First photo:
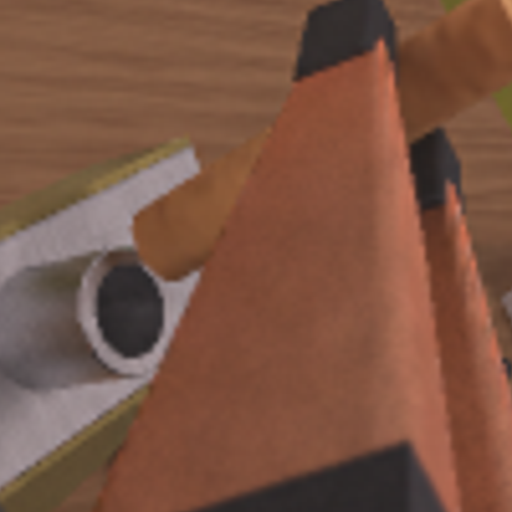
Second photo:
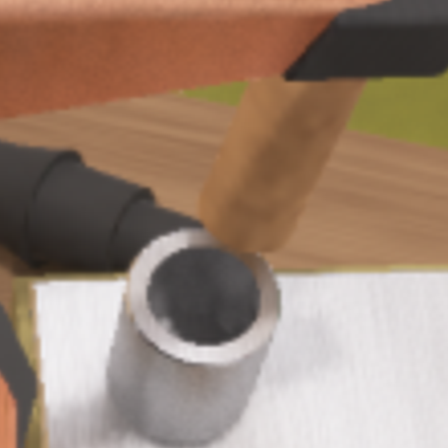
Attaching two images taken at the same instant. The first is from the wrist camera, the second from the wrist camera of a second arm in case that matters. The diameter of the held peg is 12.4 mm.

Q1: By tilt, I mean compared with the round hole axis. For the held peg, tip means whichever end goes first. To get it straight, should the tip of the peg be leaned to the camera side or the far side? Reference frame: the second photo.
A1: Lean it 16° to the far side.
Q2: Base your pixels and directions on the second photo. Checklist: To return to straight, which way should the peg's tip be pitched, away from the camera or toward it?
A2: The tip should be pitched 16° away from the camera.
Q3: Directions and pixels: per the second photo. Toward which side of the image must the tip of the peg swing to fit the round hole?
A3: Right
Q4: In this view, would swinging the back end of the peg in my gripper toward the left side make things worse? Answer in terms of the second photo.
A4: No
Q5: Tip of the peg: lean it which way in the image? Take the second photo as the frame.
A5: Right
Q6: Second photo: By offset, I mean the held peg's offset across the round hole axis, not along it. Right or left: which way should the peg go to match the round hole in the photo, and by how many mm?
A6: Left, 2.0 mm
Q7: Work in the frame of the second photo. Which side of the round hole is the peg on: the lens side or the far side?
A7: the far side
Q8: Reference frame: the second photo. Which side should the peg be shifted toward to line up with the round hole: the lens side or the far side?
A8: the lens side
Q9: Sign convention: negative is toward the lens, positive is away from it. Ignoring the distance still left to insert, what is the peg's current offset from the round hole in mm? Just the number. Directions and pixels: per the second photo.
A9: 8.9
